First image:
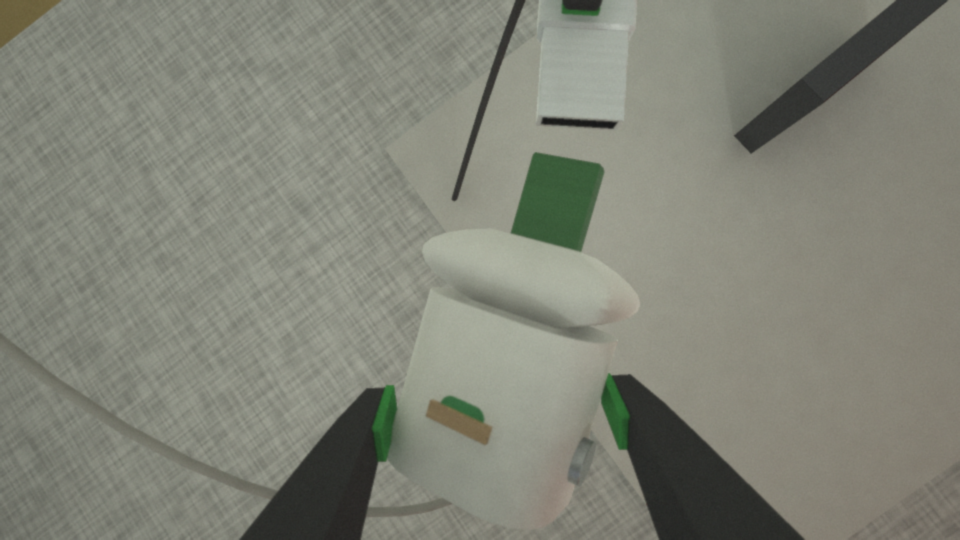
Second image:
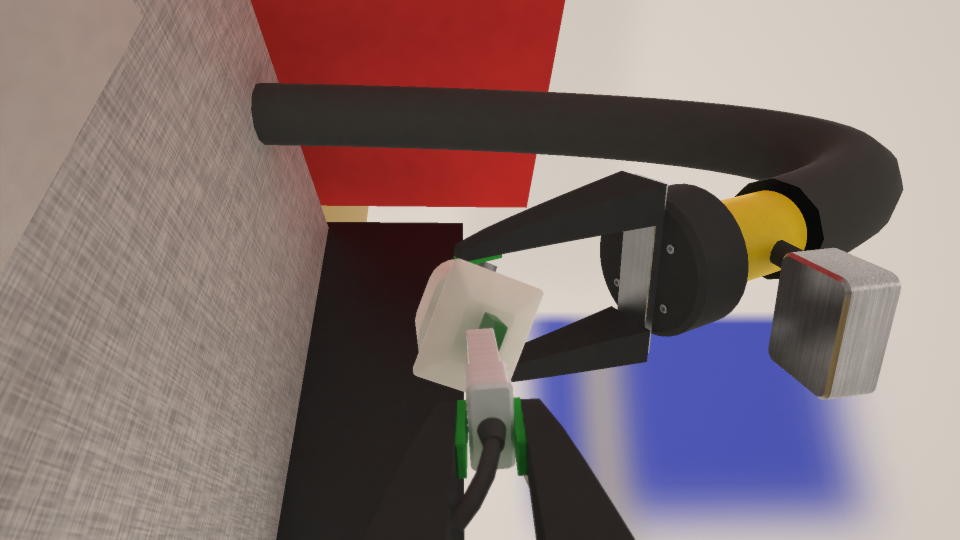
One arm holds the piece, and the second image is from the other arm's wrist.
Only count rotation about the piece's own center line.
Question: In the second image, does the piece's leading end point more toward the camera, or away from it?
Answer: Toward
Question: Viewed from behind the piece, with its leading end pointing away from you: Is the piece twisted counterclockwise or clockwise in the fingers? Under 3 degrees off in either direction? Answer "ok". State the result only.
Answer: Counterclockwise
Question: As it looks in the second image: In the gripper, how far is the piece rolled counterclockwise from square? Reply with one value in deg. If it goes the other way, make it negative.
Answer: -27
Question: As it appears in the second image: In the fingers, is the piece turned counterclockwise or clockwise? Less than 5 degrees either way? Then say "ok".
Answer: Clockwise
